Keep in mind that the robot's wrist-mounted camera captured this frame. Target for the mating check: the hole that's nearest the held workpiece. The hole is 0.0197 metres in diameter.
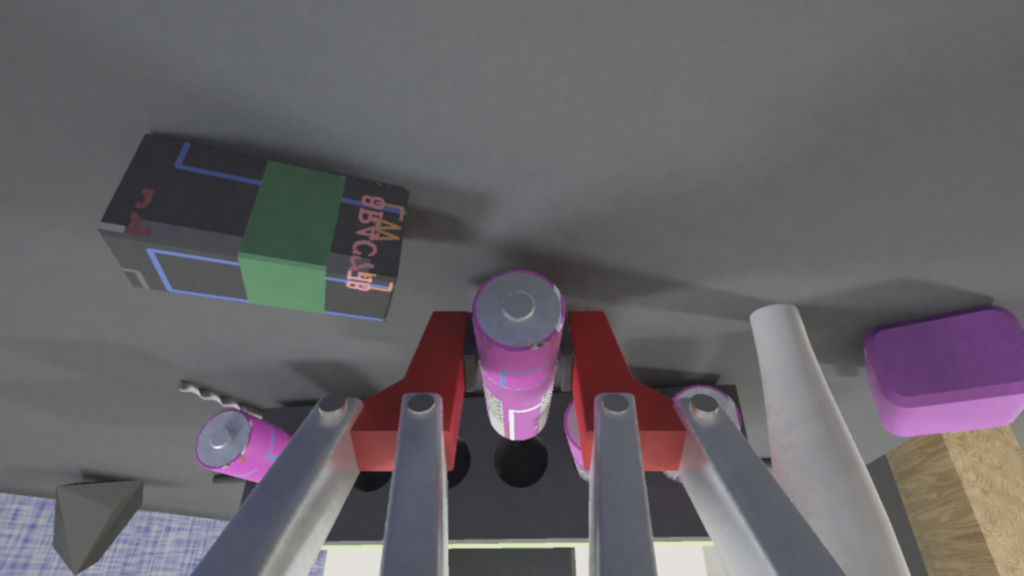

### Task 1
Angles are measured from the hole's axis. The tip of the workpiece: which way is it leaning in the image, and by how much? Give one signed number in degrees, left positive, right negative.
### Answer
9°
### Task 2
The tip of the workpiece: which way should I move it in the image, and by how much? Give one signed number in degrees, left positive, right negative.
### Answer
-9°
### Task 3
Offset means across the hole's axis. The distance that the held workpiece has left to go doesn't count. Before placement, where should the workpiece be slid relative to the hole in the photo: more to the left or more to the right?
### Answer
It should be slid more to the left.
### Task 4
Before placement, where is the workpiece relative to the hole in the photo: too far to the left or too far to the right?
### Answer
It's too far to the right.
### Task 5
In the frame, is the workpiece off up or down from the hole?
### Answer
up
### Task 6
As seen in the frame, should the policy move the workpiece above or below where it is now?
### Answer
Below
